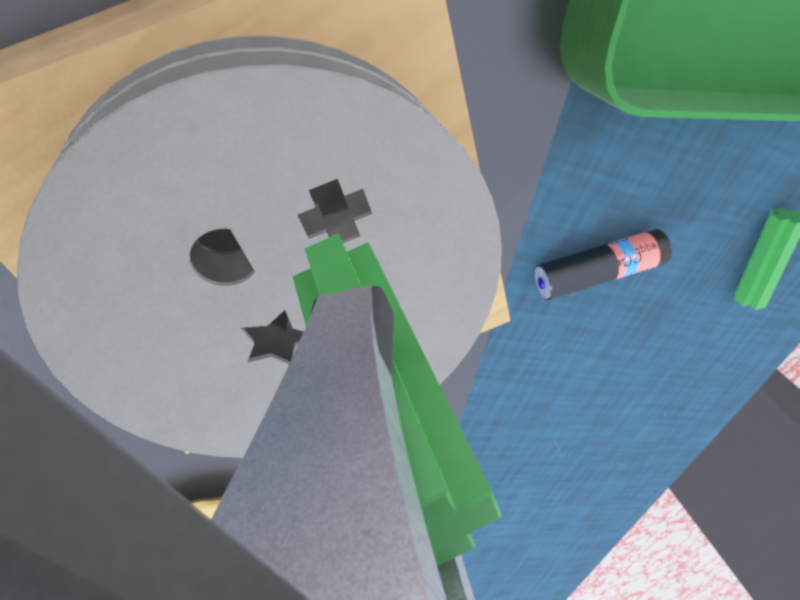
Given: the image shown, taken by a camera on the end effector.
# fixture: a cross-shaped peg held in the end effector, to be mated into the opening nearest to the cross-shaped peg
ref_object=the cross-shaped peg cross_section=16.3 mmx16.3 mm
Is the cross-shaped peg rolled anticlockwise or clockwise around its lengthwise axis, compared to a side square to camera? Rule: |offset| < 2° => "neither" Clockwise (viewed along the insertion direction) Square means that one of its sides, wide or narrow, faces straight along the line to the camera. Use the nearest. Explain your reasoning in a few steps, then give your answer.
Across its tip, its midline runs from (301, 286) to (371, 254)
Square to the camera, that would run from (300, 284) to (372, 257)
So it's rolled about 5° anticlockwise
=> Anticlockwise
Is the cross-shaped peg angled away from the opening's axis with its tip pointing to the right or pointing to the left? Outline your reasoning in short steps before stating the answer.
Tip at (336, 270)
50 mm back along its center line: (416, 480)
If it were straight, that would be at (404, 479)
The difference has a component of 11.4 px to the right
At about 7.65 px/mm, that's 11.4 / 7.65 = 1.5 mm
Its tail end leans asin(1.5 / 50) = 2° that way, so its tip points to the left
=> Left
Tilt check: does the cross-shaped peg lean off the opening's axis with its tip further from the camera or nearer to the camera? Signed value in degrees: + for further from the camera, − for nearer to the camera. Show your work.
Tip at (336, 270)
50 mm back along its center line: (416, 480)
If it were straight, that would be at (404, 479)
The difference has a component of 5.6 px further from the camera
At about 4.31 px/mm, that's 5.6 / 4.31 = 1.3 mm
Its tail end leans asin(1.3 / 50) = 1° that way, so its tip points nearer to the camera
=> -1
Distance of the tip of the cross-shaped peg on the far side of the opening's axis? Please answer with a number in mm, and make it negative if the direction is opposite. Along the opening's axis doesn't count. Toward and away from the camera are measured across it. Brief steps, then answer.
Tip at (336, 270), opening at (335, 214)
Gap along the axis ≈ 23.6 mm
Pushed straight in, it lands at (318, 215)
Its miss has a component of 4.0 px nearer to the camera
Scale that way ≈ 3.8 px/mm
Offset = 4.0 / 3.8 = 1.1 mm
=> -1.1
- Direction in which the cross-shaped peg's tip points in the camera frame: [-0.30, -0.59, 0.75]
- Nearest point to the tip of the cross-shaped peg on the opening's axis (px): (355, 268)
